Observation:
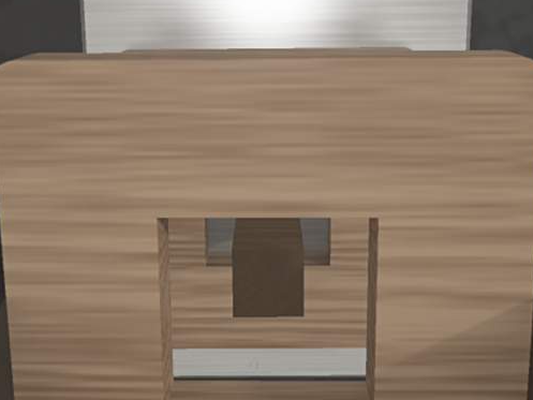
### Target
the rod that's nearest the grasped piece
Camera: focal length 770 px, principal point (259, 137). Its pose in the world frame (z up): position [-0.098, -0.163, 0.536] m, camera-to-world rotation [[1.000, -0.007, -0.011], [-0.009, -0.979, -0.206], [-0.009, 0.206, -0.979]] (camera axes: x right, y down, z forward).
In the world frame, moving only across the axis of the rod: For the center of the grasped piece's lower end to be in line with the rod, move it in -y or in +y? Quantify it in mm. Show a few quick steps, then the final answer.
Move right ≈ -0.1 mm, along [1.00, 0.00, 0.00]
Move away from the camera ≈ 4.4 mm, along [0.00, -1.00, 0.00]
y: -0.1 × 0.0 + 4.4 × -1.0 = -4.4 mm
Answer: 4.4 mm -y
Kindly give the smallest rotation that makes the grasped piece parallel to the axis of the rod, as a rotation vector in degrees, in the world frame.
[0, 1, 0]
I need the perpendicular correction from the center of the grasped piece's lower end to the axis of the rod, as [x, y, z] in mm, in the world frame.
[-0.1, -4.4, 0.0]
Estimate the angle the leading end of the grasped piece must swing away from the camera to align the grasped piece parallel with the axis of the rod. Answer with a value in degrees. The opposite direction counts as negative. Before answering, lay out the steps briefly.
If it were straight, the grasped piece would be seen about 23° from end-on
It's seen about 23° from end-on
Its back end leans 23 - 23 = 0°
Answer: 0
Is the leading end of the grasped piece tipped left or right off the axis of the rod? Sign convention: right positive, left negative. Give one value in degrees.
1
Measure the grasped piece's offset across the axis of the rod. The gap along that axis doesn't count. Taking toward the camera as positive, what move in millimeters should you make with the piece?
-4.4 mm
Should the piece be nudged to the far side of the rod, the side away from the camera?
Yes
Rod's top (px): (268, 283)
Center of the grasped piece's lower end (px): (268, 290)
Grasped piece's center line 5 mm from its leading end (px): (268, 311)
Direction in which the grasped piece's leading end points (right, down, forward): [0.02, -0.20, 0.98]
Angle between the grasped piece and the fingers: 28°
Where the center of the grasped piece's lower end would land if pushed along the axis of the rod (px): (268, 249)
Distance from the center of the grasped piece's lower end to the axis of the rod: 4.4 mm
